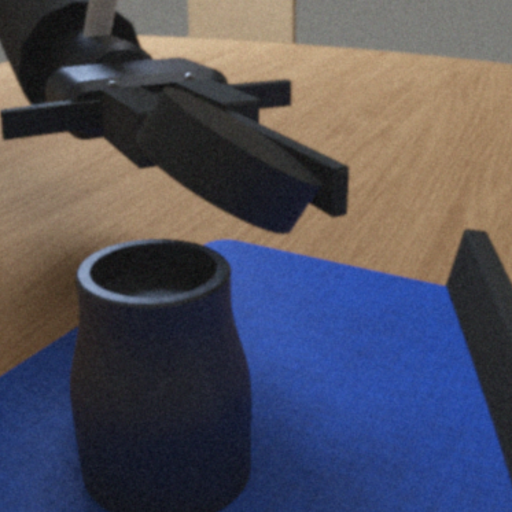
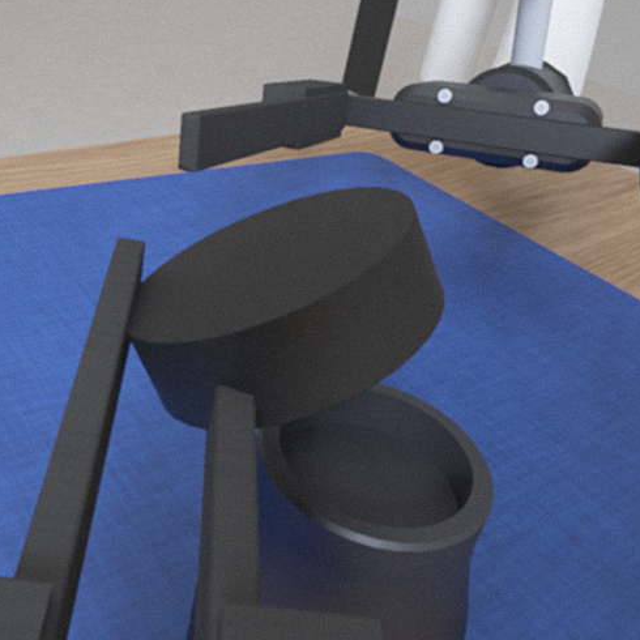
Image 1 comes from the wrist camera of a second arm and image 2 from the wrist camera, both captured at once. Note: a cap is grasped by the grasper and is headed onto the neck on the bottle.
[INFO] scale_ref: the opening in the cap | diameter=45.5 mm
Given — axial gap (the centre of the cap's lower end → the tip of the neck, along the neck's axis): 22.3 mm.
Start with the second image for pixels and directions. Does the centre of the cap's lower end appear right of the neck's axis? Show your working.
Bottom at [297, 337], neck at [375, 450]
Gap along the axis ≈ 22.3 mm
Pushed straight on, it lands at [274, 436]
Its miss has a component of 101.4 px left
Scale that way ≈ 5.56 px/mm
Offset = 101.4 / 5.56 = 18.2 mm
Answer: no

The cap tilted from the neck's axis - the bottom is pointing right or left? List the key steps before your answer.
Bottom at [297, 337]
10 mm back along its center line: [275, 286]
If it were straight, that would be at [308, 286]
The difference has a component of 32.6 px left
At about 6.12 px/mm, that's 32.6 / 6.12 = 5.3 mm
Its back end leans asin(5.3 / 10) = 32° that way, so its bottom points right
Answer: right
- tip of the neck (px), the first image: [153, 268]
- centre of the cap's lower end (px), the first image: [214, 182]
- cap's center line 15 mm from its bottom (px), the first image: [242, 137]
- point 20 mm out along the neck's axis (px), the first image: [149, 200]
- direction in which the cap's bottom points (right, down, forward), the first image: [-0.52, 0.83, 0.20]
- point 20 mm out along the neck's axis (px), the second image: [403, 363]
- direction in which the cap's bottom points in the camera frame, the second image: [0.38, 0.87, 0.32]
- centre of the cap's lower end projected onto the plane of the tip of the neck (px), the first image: [215, 256]
